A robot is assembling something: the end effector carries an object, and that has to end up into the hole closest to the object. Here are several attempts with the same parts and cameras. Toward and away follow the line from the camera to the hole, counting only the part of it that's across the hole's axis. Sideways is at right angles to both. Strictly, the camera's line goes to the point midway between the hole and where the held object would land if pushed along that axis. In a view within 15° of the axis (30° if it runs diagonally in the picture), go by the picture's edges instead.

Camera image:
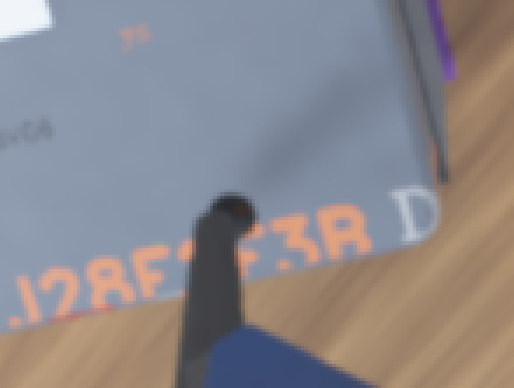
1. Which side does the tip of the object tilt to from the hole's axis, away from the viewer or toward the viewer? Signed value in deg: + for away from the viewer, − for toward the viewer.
-1

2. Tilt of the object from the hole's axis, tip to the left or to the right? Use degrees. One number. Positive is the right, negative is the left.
-8

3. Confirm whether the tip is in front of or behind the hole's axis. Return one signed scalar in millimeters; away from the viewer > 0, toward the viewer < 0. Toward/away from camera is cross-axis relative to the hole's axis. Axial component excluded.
-0.2
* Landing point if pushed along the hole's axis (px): (222, 211)
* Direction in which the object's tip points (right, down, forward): [0.00, -0.33, 0.94]

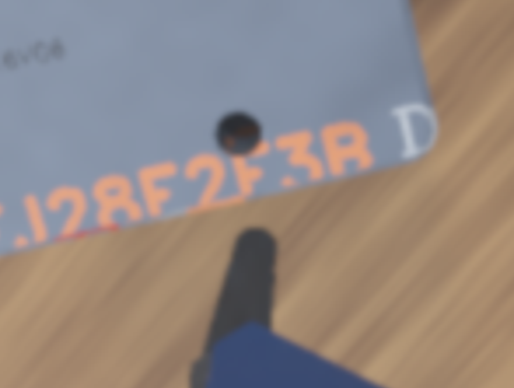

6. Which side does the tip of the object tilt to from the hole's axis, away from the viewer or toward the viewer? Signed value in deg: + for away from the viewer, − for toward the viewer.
-2

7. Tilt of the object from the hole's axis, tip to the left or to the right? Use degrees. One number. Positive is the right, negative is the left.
2

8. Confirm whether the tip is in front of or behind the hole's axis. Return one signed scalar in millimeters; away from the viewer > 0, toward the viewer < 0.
7.9
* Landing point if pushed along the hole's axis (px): (259, 206)
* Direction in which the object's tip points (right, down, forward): [0.09, -0.29, 0.95]

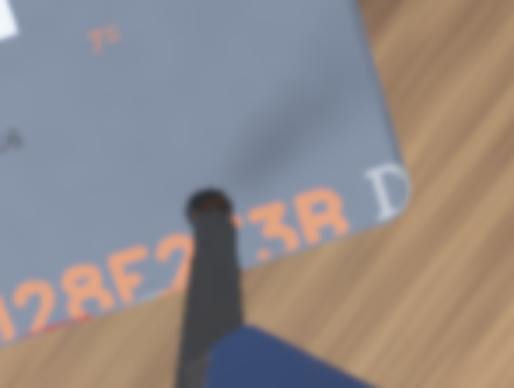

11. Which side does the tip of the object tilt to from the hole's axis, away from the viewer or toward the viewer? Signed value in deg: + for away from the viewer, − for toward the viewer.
-4

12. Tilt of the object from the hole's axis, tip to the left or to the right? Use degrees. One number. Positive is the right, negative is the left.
5

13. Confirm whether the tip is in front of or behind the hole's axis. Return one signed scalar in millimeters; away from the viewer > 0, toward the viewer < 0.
0.2
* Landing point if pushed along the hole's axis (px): (212, 212)
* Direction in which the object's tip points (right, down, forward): [0.00, -0.33, 0.94]

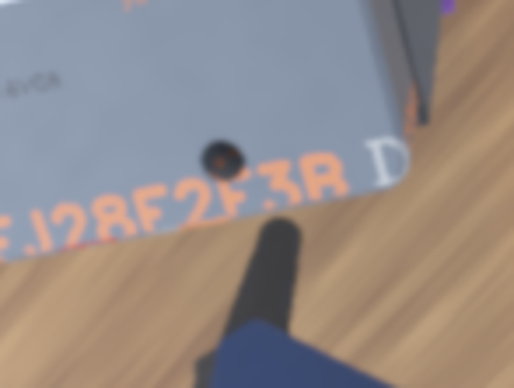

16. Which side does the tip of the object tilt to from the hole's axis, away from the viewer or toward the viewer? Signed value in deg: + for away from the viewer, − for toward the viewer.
4

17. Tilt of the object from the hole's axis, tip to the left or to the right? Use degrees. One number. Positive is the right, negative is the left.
-1

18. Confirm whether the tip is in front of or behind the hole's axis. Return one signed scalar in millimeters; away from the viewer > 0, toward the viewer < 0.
-4.1
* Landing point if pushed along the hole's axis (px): (305, 159)
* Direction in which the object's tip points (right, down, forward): [0.13, -0.30, 0.94]
